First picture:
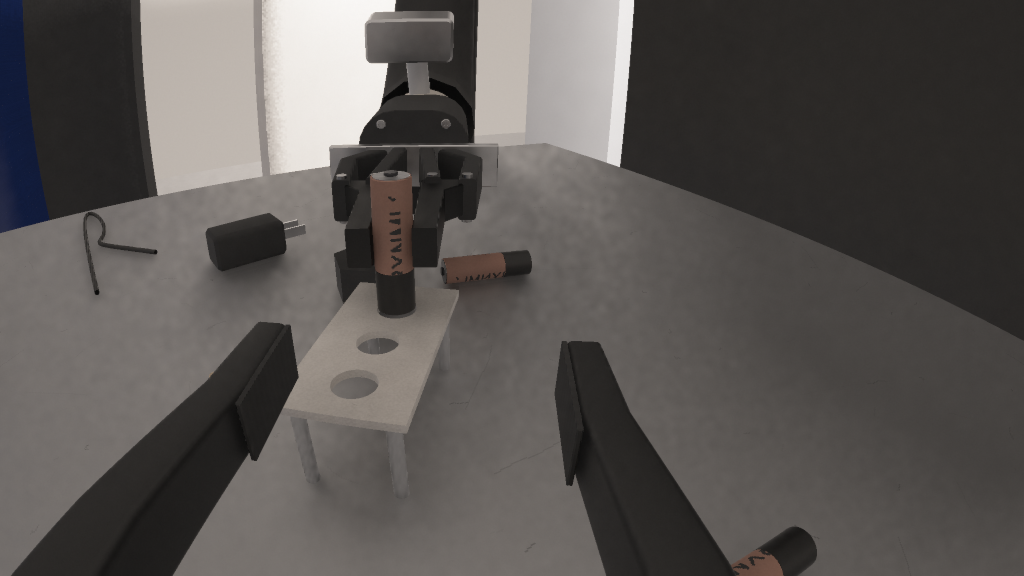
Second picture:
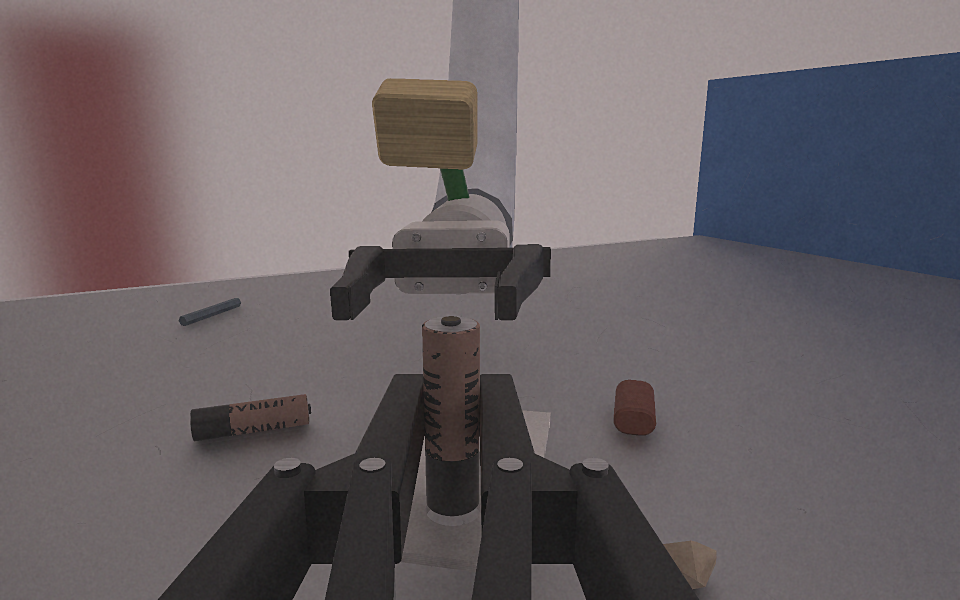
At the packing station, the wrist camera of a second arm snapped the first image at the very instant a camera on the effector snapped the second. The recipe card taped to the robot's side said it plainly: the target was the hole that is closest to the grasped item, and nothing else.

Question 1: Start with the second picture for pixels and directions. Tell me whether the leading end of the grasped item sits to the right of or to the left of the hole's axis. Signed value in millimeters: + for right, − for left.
-0.1
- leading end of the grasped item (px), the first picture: (396, 306)
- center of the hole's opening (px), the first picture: (396, 308)
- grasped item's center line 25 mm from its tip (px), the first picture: (393, 244)
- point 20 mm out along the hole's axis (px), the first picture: (394, 259)
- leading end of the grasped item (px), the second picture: (453, 501)
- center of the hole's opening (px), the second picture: (453, 508)
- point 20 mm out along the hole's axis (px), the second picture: (452, 441)
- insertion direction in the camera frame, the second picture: [0.00, 0.96, 0.27]
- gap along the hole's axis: 1.4 mm
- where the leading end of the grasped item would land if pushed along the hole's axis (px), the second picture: (453, 506)
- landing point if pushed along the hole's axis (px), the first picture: (397, 310)

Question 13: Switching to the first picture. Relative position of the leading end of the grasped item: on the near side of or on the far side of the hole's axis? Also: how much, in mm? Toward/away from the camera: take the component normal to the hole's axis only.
1.2 mm to the near side
